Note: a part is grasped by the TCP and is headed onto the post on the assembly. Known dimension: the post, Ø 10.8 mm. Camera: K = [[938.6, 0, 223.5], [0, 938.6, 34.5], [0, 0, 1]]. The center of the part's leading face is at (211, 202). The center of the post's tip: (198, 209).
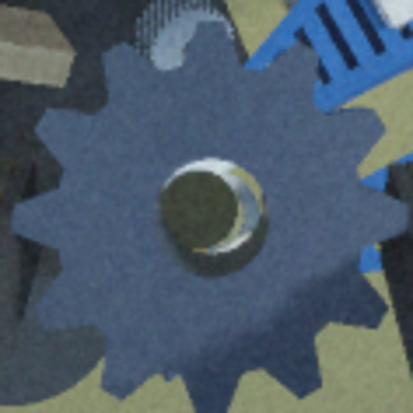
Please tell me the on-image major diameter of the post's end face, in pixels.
80
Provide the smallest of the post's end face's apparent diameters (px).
78
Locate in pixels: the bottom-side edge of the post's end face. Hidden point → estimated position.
(198, 249)
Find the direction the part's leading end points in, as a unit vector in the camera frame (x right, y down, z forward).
[-0.01, 0.07, 1.00]
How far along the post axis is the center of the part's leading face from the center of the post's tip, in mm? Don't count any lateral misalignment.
Hard to tell when looking along the axis: roughly 0 to 7 mm. A side view would settle it.
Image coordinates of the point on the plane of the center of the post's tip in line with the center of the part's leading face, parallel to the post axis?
(213, 203)
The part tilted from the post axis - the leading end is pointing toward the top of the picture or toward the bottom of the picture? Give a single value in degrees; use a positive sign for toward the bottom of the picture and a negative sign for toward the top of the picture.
-8.0
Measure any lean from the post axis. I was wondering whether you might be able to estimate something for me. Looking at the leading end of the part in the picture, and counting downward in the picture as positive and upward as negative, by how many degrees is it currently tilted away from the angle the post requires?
-8.0°
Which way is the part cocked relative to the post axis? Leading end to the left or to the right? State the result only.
Left
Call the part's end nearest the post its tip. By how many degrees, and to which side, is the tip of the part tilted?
2.7° to the left
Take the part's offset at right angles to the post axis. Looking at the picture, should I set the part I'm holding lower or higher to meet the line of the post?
lower
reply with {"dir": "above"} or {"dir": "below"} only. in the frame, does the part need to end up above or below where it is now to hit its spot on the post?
{"dir": "below"}
